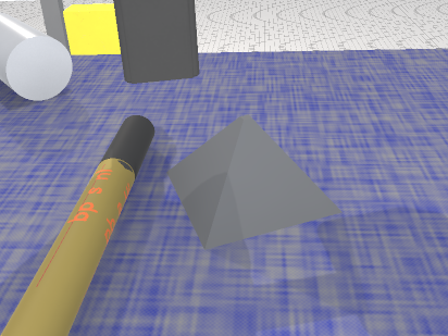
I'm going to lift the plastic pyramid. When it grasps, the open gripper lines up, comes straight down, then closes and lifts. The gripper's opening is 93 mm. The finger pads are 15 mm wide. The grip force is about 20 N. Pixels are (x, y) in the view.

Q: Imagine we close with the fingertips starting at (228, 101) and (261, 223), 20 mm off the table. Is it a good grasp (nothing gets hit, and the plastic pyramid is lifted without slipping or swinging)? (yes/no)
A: no
